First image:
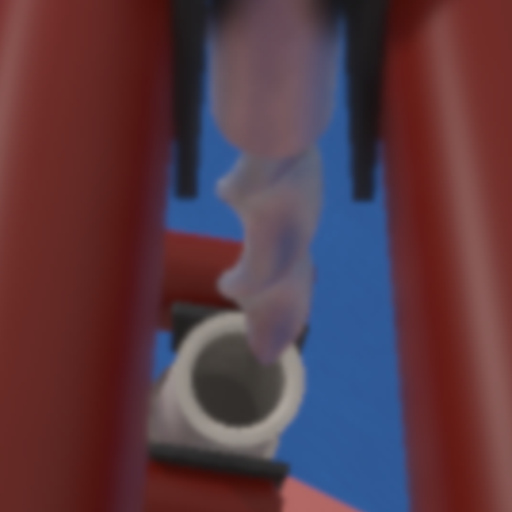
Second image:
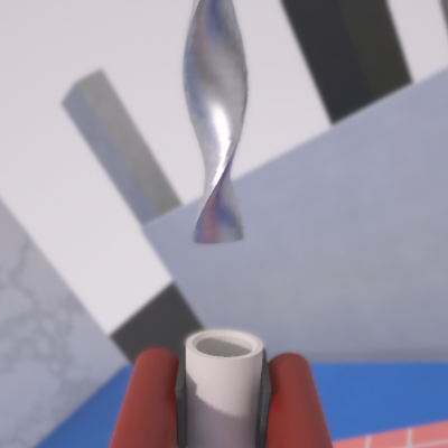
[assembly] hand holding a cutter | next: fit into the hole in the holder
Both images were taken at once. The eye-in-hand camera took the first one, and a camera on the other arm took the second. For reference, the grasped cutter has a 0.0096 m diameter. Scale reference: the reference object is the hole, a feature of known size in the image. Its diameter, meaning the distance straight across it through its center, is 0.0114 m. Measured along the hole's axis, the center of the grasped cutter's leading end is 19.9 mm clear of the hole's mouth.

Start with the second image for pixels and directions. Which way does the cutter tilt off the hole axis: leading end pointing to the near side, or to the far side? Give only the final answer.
Far side

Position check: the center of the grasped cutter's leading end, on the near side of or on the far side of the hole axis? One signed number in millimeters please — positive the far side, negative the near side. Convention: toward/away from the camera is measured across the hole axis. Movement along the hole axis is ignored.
0

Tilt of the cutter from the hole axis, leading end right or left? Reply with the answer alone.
Right

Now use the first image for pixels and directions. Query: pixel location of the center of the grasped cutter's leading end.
(265, 320)

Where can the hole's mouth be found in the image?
(239, 377)

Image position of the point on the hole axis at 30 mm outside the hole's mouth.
(281, 312)

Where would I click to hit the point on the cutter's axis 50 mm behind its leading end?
(271, 118)

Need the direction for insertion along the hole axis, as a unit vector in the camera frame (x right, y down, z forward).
[-0.17, 0.46, 0.87]

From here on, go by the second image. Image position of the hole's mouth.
(224, 343)

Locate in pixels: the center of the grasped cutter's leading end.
(219, 239)

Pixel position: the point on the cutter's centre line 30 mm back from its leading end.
(214, 18)

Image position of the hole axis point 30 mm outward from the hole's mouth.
(230, 175)

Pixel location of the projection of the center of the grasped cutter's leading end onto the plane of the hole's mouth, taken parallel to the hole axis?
(216, 343)

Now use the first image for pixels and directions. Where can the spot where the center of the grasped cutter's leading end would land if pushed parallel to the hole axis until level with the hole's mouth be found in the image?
(239, 363)
